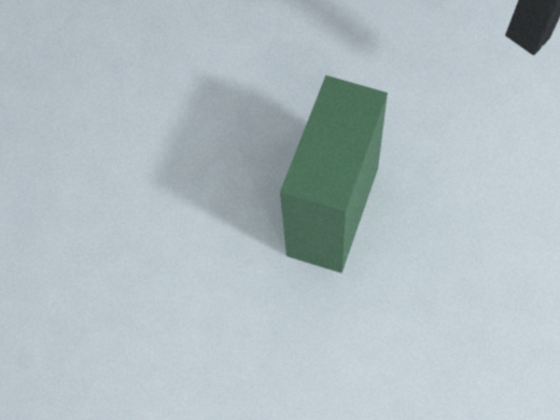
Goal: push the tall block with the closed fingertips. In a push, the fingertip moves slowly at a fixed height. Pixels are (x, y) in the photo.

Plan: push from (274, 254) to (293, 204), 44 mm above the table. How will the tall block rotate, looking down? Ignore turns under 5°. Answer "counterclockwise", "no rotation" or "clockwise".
clockwise
